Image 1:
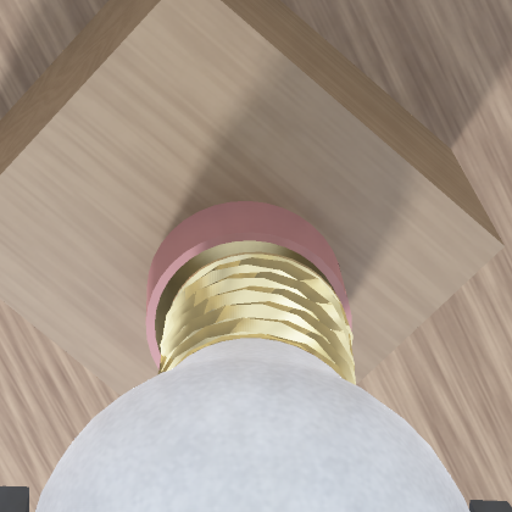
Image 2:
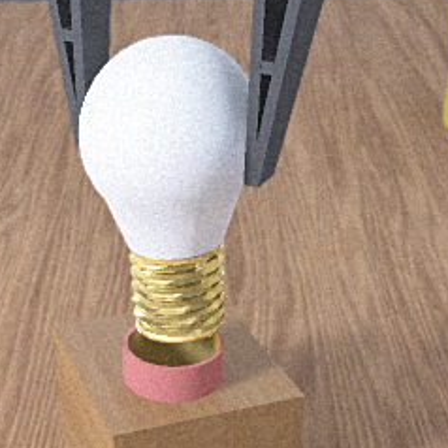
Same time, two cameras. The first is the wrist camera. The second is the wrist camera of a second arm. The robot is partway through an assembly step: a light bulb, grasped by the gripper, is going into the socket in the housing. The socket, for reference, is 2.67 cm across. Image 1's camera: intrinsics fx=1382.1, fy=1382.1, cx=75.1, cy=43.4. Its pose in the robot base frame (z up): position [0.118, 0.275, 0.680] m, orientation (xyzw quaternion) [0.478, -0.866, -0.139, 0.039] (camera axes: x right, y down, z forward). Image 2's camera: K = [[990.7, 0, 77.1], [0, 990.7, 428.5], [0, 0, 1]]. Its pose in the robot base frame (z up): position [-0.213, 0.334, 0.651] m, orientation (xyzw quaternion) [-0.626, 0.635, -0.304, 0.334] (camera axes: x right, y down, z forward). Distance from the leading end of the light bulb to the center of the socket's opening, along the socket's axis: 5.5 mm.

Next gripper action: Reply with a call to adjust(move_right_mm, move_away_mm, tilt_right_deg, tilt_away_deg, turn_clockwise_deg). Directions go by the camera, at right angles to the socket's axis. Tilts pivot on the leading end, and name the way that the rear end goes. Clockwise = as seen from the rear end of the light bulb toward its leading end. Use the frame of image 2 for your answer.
adjust(-1.7, -1.4, 4, -2, 0)
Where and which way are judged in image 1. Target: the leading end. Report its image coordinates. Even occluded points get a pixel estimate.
(257, 332)
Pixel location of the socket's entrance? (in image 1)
(248, 326)
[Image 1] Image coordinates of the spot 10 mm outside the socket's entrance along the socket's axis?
(252, 361)
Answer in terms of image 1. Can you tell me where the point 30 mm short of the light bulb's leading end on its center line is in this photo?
(254, 454)
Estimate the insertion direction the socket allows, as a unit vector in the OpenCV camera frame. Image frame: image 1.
[0.07, -0.28, 0.96]
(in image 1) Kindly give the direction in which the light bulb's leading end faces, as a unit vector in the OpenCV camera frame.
[0.14, -0.28, 0.95]
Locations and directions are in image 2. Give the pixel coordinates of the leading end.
(179, 322)
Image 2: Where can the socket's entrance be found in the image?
(173, 341)
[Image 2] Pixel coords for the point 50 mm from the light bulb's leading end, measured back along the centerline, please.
(170, 152)
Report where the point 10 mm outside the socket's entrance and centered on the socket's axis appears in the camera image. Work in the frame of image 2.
(173, 311)
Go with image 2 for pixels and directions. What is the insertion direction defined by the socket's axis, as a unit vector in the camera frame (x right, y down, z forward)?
[0.04, 0.81, 0.59]
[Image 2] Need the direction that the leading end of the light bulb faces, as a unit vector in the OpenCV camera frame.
[0.10, 0.82, 0.56]
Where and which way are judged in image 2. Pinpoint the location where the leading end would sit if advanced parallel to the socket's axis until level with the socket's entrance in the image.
(179, 339)
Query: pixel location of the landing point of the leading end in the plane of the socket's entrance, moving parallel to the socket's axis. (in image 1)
(254, 314)
